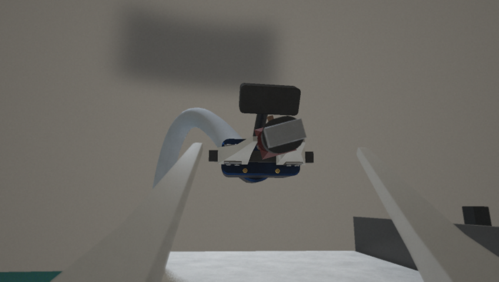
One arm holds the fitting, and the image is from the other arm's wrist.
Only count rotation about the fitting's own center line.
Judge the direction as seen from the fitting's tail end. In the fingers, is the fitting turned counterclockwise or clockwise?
clockwise
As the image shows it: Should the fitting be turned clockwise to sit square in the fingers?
yes
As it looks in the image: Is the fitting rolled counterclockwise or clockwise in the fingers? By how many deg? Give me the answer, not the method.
16° counterclockwise
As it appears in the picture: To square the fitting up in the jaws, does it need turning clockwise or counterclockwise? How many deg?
16° clockwise
